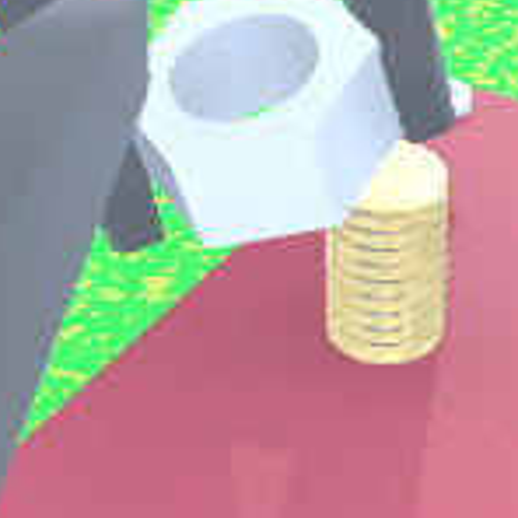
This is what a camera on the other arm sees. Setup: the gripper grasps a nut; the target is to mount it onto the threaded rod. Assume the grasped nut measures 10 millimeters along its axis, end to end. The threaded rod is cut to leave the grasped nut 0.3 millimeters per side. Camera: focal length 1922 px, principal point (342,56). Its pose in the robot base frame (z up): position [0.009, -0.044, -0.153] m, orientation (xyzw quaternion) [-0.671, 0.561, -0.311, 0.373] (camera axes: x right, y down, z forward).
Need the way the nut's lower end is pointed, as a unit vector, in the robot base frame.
[0.20, -0.21, -0.96]
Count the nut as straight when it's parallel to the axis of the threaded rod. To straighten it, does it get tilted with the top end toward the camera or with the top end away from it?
Top away
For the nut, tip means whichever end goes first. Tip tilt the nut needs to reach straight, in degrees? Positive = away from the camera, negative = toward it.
-9°
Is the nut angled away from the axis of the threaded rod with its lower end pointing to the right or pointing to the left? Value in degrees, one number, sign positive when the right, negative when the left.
+14
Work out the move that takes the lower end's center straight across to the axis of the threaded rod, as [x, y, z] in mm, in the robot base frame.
[18.0, -6.5, 0.0]
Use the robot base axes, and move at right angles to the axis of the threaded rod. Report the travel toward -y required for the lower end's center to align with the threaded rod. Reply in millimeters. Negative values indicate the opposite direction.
+6.5
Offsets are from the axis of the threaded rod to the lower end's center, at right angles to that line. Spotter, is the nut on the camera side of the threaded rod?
Yes
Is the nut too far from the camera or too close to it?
Too close to the camera, by 16.5 mm.
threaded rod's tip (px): (387,172)
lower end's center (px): (277,155)
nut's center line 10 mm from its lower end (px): (243,68)
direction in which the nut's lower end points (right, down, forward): [0.25, 0.73, 0.64]
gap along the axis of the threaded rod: 13.5 mm
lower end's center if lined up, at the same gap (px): (388,50)
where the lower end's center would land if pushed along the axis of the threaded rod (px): (280,283)
